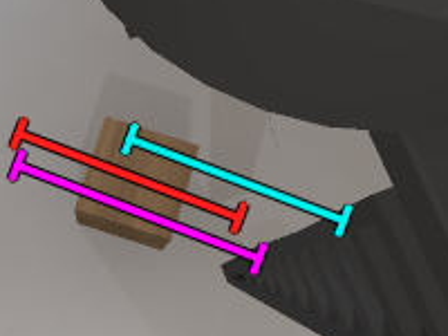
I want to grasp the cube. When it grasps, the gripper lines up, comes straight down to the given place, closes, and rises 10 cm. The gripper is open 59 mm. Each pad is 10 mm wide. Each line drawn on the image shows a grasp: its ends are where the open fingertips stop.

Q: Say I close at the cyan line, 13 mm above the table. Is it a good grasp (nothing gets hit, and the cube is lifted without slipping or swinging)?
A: No.
